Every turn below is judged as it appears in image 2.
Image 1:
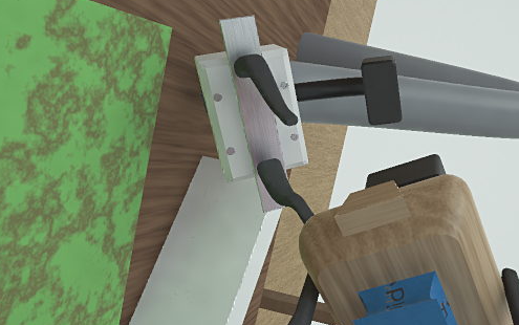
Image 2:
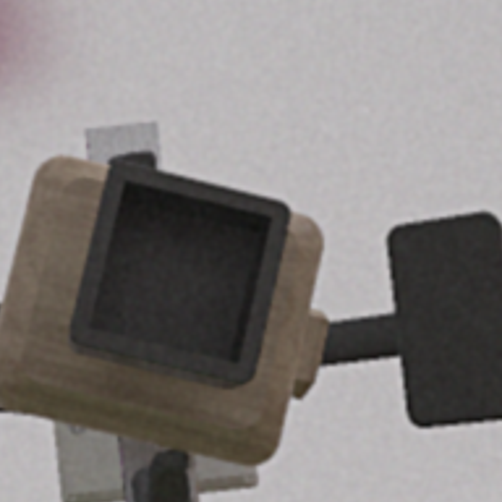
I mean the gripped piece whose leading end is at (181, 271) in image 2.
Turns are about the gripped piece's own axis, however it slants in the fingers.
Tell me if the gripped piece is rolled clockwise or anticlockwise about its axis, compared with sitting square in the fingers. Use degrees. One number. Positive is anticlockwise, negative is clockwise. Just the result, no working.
-19.5
